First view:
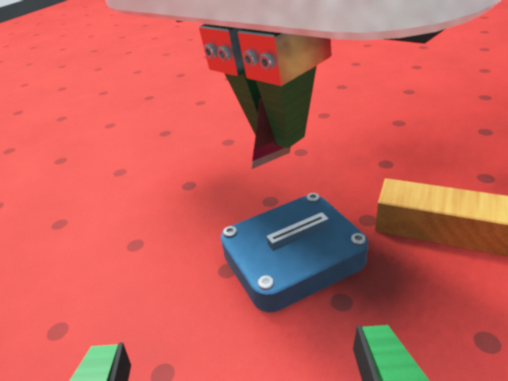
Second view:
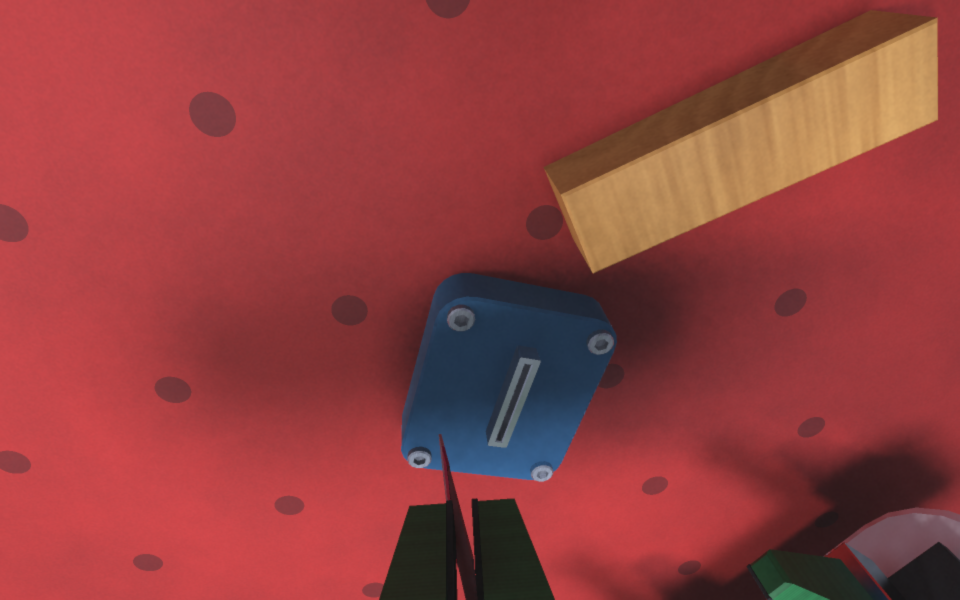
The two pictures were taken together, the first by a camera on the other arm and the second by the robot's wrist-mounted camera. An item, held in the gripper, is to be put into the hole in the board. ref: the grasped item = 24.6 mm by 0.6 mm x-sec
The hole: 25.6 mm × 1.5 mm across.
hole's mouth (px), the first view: (297, 227)
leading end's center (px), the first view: (271, 160)
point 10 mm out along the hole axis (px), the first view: (297, 210)
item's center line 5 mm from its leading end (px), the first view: (272, 150)
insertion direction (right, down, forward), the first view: [0.10, 0.80, 0.60]
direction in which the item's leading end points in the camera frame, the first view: [-0.11, 0.81, 0.57]
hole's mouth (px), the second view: (513, 405)
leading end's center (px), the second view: (445, 484)
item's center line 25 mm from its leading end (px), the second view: (469, 582)
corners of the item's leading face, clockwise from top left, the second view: (438, 436), (441, 435), (451, 528), (449, 528)
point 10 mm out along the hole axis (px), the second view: (519, 433)
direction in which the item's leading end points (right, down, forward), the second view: [-0.22, -0.35, 0.91]
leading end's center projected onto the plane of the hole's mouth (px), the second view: (440, 398)
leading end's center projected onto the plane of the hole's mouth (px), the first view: (275, 206)
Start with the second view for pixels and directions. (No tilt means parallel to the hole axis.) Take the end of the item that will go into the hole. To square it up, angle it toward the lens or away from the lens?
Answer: Toward the lens
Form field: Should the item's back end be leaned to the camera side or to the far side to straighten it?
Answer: The back end should be leaned 9.2° to the far side.
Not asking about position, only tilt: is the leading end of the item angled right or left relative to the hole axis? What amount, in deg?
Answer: left, 7.7°
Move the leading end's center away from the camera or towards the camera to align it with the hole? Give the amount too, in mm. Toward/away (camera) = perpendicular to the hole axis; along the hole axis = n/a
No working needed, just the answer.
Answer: away, 6 mm
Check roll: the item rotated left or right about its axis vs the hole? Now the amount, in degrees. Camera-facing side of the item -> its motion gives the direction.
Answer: left, 17.5°
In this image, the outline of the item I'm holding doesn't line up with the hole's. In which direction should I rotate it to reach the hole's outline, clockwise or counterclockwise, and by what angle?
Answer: Clockwise, 17.5°.
